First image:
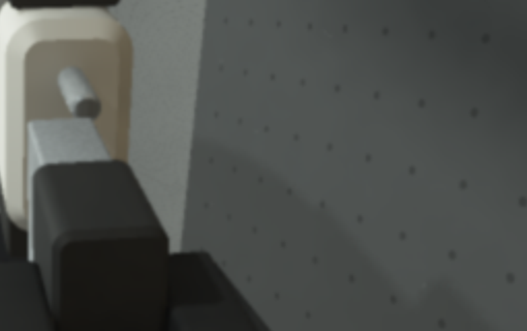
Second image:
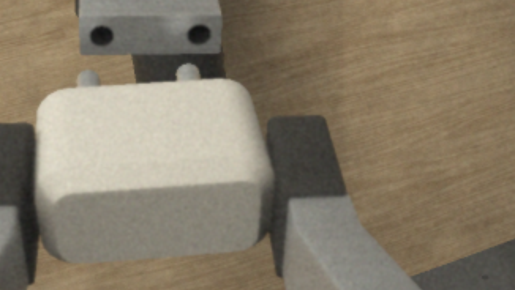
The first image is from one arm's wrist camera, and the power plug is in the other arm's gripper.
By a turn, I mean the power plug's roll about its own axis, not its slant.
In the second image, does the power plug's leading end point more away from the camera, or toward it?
away
